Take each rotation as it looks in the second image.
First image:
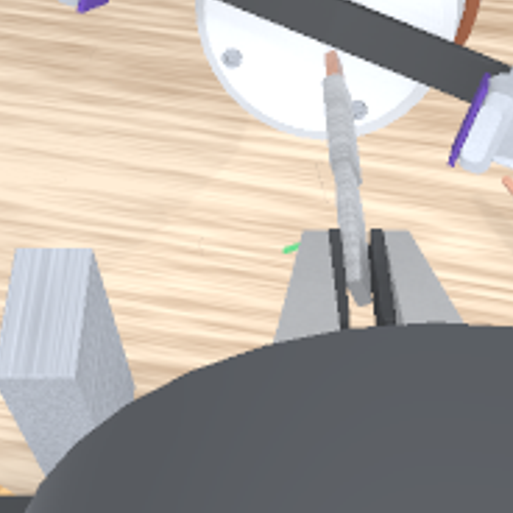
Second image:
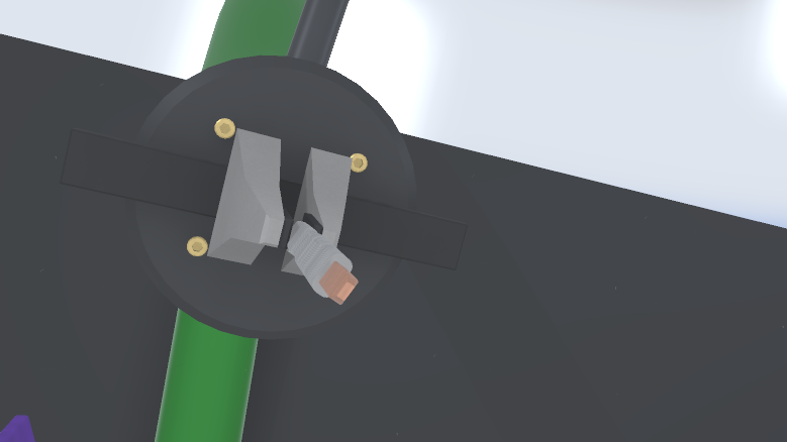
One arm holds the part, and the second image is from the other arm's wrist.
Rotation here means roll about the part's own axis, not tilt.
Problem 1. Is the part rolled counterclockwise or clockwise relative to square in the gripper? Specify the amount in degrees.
clockwise, 23°
